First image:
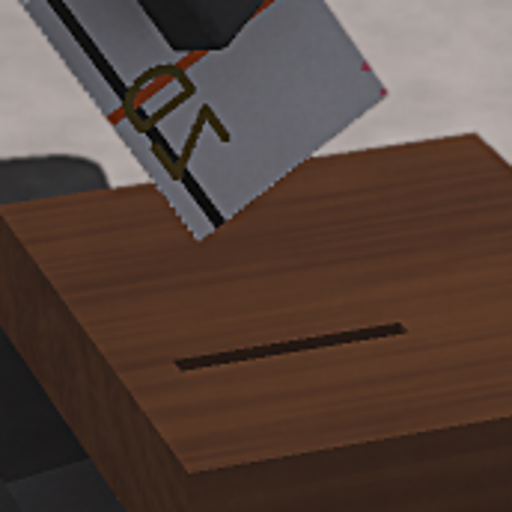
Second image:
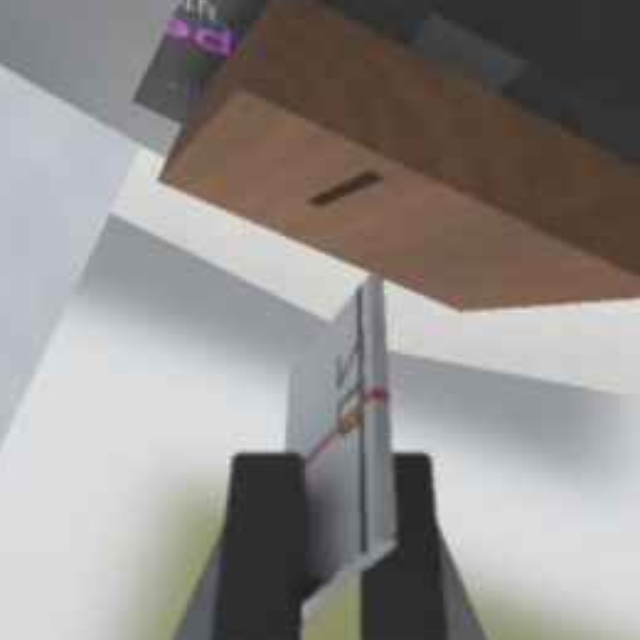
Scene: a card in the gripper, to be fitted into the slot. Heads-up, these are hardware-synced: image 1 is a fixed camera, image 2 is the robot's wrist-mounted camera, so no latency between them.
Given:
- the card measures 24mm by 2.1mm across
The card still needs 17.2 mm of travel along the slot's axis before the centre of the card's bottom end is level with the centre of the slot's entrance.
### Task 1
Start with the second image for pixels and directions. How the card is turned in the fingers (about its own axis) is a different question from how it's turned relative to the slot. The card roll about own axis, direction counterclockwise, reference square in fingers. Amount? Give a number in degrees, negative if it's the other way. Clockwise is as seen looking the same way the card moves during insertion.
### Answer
-27

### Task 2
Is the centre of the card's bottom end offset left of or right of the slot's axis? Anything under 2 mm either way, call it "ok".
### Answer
Right

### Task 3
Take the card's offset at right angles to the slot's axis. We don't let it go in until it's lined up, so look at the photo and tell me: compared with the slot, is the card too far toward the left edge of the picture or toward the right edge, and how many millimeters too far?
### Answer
Toward the right edge, 5 mm
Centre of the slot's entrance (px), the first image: (291, 346)

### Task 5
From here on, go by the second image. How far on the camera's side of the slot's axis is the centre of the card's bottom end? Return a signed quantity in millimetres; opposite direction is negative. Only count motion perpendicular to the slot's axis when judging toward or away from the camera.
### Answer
-4

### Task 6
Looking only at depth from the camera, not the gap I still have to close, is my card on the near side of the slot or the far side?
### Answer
It's on the far side.
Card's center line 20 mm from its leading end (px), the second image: (331, 474)
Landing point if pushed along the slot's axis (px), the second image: (371, 209)
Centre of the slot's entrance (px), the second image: (341, 190)
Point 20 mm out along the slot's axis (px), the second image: (293, 331)
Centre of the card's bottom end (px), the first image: (291, 165)
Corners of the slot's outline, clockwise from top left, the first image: (172, 360), (400, 322), (409, 332), (181, 371)
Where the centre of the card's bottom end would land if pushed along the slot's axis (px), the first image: (290, 319)

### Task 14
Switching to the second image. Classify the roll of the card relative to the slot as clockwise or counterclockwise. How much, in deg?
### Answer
0°
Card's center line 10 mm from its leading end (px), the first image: (238, 92)
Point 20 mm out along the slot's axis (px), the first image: (292, 165)
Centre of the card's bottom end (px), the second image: (333, 327)

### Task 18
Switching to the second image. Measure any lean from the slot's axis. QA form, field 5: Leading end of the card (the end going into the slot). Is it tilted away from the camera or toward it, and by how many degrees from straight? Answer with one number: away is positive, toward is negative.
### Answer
29°

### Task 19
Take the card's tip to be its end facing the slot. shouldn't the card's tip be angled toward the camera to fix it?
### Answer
yes

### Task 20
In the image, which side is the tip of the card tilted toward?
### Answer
Left

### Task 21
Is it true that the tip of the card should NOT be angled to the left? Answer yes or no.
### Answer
yes
